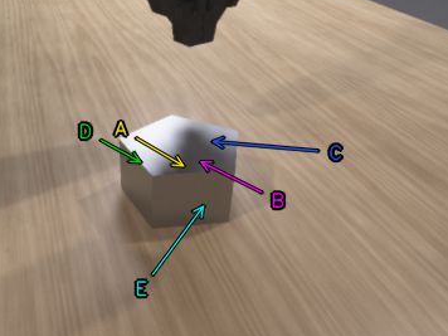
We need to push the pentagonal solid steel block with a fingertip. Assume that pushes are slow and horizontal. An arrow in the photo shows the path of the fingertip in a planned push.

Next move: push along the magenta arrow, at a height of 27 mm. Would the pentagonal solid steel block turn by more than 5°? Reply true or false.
false
